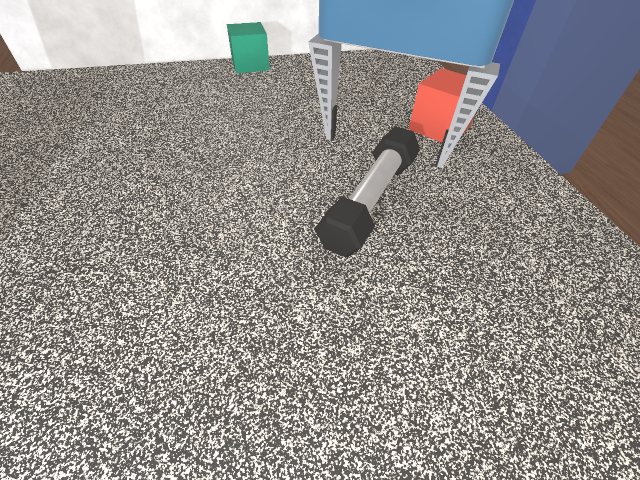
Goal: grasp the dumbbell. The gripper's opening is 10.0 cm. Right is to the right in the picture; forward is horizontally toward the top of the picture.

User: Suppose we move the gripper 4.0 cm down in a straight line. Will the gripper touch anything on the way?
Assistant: No.
